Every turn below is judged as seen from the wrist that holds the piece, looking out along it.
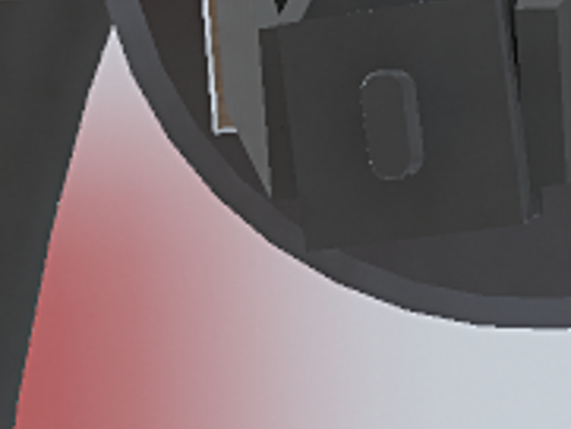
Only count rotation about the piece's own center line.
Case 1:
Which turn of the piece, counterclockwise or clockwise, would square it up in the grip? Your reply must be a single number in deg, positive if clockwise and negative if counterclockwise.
-4.6

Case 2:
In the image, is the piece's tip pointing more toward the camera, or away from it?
Toward
